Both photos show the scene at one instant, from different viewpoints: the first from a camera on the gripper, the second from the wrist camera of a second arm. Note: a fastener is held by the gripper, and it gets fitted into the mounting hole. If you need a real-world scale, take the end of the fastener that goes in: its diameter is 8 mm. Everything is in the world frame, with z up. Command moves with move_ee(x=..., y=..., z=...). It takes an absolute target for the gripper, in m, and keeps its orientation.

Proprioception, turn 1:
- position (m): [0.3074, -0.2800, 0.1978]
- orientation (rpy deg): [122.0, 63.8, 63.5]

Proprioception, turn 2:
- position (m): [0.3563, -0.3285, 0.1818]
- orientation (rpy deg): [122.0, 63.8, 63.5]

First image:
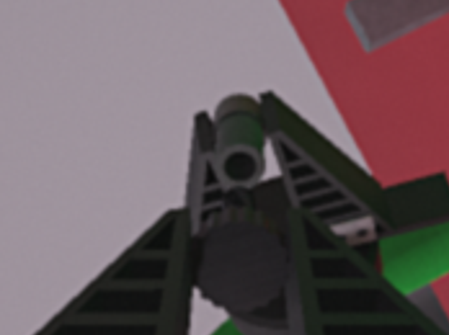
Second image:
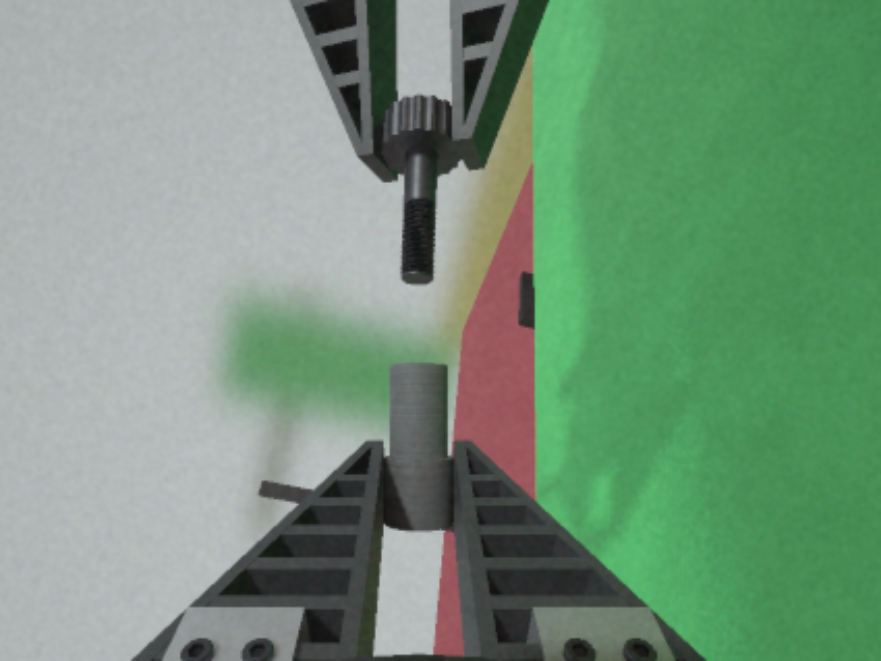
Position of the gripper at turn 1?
[0.3074, -0.2800, 0.1978]
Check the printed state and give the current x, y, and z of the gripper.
[0.3563, -0.3285, 0.1818]
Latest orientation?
[122.0, 63.8, 63.5]
